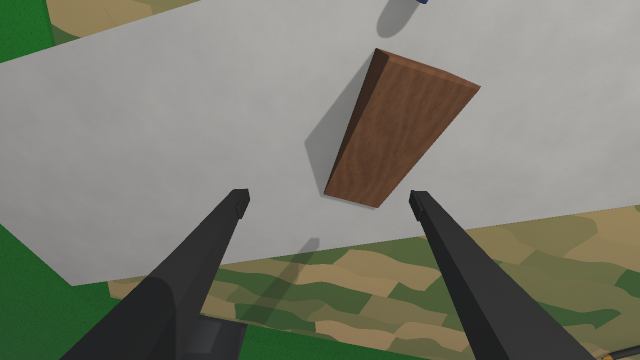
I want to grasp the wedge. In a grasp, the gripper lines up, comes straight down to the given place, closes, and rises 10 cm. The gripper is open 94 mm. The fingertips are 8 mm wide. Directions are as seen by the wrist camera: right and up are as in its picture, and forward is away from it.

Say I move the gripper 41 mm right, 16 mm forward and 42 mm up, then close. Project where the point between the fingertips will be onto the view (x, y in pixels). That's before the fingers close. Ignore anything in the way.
[391, 129]

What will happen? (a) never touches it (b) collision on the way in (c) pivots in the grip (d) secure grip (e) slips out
d

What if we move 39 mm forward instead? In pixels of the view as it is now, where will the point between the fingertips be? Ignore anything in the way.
[326, 191]

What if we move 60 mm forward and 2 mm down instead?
[326, 193]

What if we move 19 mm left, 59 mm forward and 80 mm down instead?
[303, 288]
